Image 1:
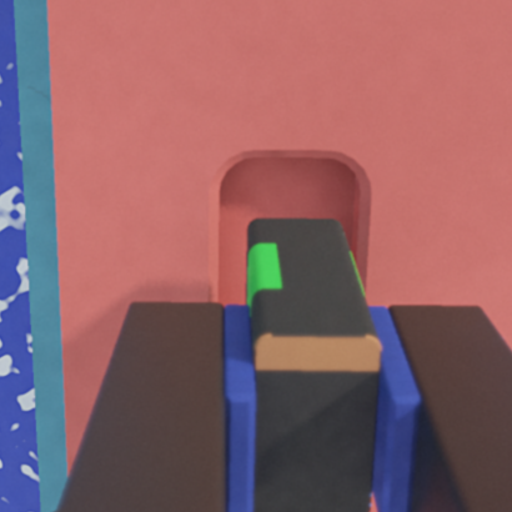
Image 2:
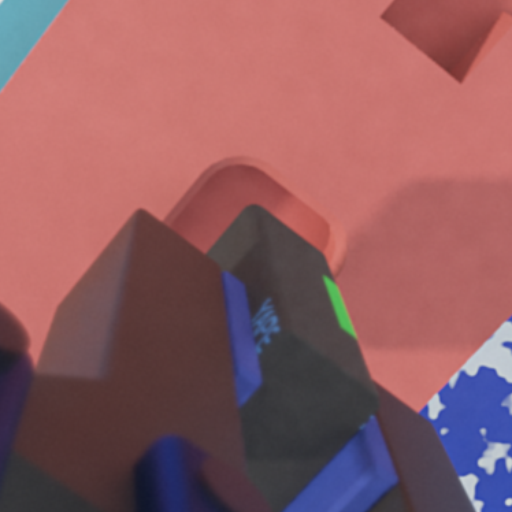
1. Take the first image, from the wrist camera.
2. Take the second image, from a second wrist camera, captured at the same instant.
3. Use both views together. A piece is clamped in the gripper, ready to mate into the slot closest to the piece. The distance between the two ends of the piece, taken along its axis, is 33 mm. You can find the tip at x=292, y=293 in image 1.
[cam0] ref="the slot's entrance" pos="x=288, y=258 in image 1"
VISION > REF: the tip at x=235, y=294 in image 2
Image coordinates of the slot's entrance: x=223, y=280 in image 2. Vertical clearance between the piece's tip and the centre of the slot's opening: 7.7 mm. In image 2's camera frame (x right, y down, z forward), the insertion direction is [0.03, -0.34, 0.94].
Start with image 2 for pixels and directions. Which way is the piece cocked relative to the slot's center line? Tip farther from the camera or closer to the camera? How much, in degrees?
closer, 1 degree
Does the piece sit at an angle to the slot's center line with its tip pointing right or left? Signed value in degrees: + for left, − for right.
0
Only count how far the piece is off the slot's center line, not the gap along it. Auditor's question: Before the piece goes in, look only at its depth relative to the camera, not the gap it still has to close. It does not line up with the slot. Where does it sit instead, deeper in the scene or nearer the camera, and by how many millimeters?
Nearer the camera, 1.2 mm
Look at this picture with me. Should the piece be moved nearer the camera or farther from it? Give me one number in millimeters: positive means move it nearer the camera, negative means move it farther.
-1.2 mm
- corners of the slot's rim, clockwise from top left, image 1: x=219, y=159, x=363, y=160, x=352, y=350, x=217, y=349
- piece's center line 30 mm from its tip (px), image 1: x=311, y=414
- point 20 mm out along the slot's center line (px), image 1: x=300, y=322
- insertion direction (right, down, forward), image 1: [0.01, -0.35, 0.94]
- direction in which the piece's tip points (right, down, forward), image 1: [0.02, -0.35, 0.94]
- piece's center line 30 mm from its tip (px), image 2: x=256, y=427
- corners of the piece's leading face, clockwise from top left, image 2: x=251, y=197, x=332, y=259, x=220, y=385, x=141, y=328
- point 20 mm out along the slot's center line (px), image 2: x=231, y=352
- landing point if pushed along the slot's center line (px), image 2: x=232, y=269
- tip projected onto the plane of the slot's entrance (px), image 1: x=288, y=270
